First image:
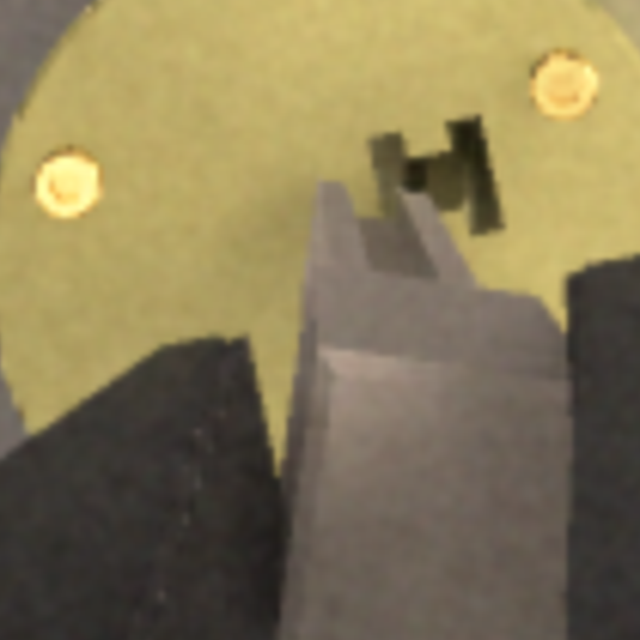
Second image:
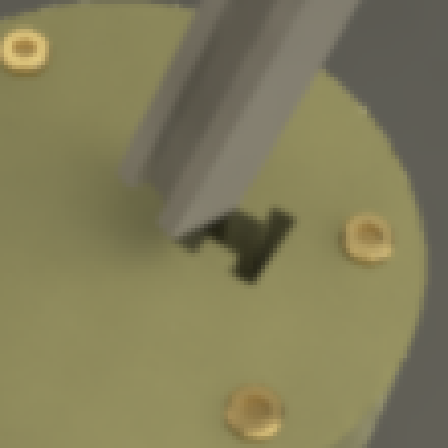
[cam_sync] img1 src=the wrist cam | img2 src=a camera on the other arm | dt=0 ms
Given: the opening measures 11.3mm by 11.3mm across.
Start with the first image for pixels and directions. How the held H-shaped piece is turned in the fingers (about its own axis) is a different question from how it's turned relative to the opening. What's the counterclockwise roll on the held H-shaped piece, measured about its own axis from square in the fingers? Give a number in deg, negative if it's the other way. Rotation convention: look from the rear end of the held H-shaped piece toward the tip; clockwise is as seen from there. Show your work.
Across its tip, its midline runs from [309, 237] to [420, 253]
Square in the fingers, that would run from [309, 257] to [419, 233]
So it's rolled about 19° clockwise
Answer: -19

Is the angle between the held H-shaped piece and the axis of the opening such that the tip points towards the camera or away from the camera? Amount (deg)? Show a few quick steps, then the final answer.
Tip at [364, 245]
50 mm back along its center line: [396, 359]
If it were straight, that would be at [307, 522]
The difference has a component of 165.9 px towards the camera
At about 14.45 px/mm, that's 165.9 / 14.45 = 11.5 mm
Its rear end leans asin(11.5 / 50) = 13° that way, so its tip points away from the camera
Answer: 13 deg away

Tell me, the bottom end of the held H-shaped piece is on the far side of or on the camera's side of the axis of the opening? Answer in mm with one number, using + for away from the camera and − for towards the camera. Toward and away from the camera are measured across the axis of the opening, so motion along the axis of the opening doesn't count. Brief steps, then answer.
The first image: tip at [364, 245], opening at [436, 183]
The second image: tip at [177, 189], opening at [234, 229]
Let g be the gap along the axis, d the offset away from the first image's camera, and s the offset to the right in the first image
s ≈ -5.7 mm
In the first image it looks 6.4 mm out along the axis: 0.33 g + 0.94 d + 0.04 s = 6.4
In the second image it looks 3.1 mm out along the axis: 0.55 g - 0.63 d - 0.55 s = 3.1
Solving: g = 5.7 mm, d = 5.0 mm
Answer: 5.0

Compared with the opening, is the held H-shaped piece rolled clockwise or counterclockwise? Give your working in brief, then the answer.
Across its tip, its midline runs from [309, 237] to [420, 253]
Matched to the opening, that would run from [309, 258] to [419, 232]
So it's rolled about 20° clockwise
Answer: clockwise

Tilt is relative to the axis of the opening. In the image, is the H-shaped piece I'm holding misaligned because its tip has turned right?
No

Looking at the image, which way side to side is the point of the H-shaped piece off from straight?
Left
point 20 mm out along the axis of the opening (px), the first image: [426, 264]
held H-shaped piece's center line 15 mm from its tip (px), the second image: [221, 109]
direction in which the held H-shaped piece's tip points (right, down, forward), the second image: [-0.30, 0.64, 0.71]
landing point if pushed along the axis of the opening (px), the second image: [172, 216]
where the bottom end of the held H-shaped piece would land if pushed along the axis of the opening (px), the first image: [369, 223]

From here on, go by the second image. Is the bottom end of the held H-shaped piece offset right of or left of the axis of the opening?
left

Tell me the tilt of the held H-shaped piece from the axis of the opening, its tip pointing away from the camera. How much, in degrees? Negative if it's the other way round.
-6

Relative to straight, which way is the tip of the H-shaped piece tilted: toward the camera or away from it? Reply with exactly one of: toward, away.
toward
